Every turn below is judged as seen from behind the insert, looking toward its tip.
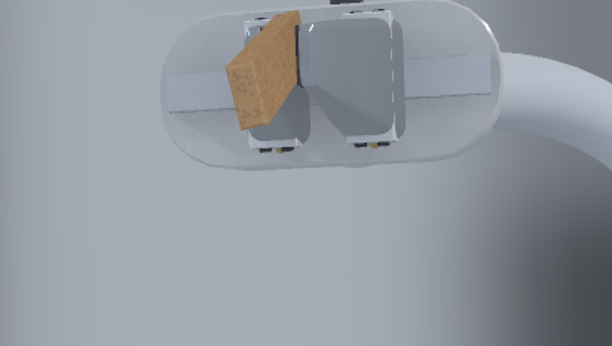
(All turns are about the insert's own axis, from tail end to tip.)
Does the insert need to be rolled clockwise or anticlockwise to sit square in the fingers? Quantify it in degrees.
Anticlockwise, 9 deg

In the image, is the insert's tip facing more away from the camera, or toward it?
Toward

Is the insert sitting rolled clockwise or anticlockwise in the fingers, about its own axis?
Clockwise
